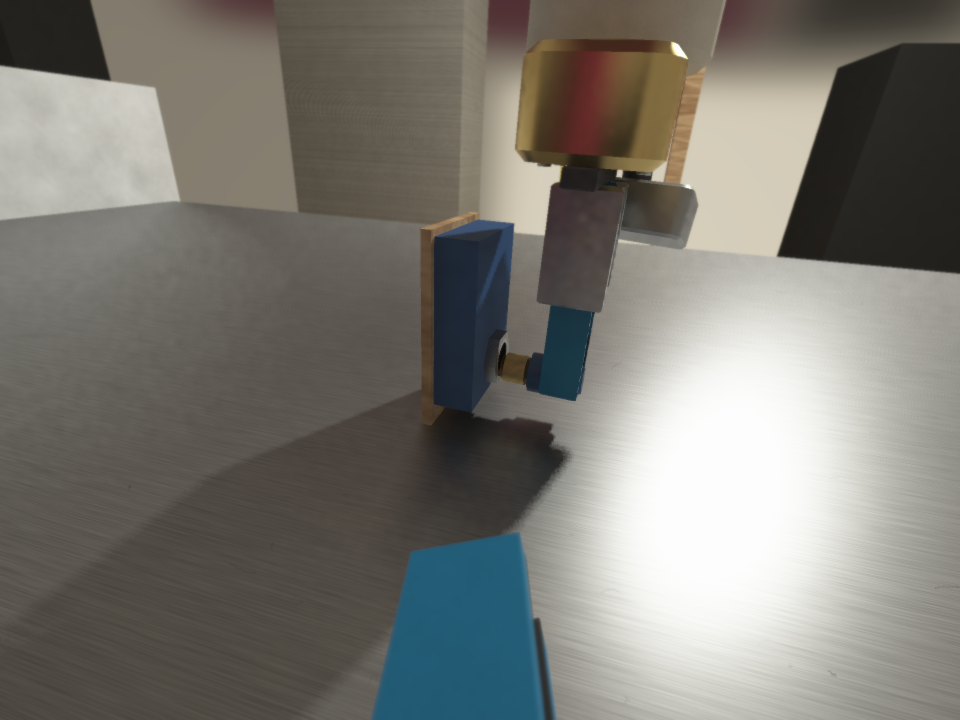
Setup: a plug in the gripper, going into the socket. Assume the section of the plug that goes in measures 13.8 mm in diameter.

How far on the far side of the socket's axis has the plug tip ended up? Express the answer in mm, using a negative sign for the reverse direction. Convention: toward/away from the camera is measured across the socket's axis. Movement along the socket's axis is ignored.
3
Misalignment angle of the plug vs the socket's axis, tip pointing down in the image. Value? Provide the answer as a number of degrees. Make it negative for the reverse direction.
0
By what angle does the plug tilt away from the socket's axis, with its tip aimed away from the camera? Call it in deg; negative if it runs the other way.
1
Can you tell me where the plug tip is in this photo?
(502, 365)
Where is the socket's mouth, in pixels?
(502, 357)
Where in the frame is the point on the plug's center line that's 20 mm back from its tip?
(543, 373)
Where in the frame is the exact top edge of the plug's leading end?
(504, 356)
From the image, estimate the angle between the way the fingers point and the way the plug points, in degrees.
89 degrees
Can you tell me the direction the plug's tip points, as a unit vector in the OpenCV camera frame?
[-0.94, -0.18, 0.28]
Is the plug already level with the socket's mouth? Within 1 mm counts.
yes
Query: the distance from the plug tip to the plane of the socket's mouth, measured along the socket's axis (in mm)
0 mm
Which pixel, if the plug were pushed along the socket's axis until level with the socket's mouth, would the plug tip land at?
(502, 365)
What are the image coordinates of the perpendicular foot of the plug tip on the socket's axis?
(502, 357)
